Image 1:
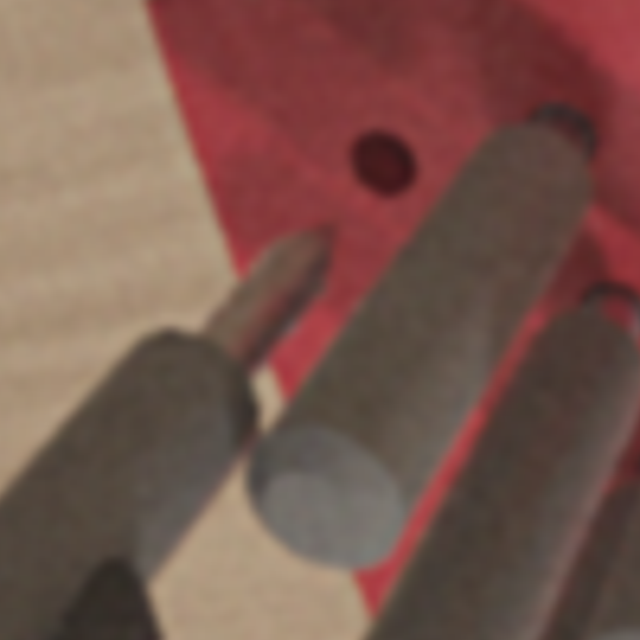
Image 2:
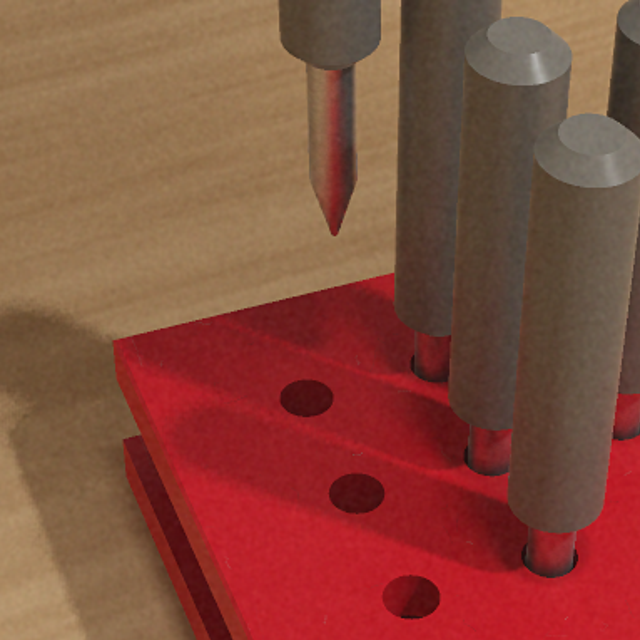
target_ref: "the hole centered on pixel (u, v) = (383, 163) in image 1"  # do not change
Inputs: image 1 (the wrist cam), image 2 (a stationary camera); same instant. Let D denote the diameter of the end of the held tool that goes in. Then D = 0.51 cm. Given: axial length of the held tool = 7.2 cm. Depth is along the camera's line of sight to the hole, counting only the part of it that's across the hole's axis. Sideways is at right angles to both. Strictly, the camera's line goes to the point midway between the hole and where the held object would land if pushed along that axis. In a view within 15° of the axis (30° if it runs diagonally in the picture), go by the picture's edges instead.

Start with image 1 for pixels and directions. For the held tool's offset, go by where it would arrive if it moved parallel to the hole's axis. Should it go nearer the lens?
No
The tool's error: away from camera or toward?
Toward the camera.
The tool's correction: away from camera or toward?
Away from the camera.
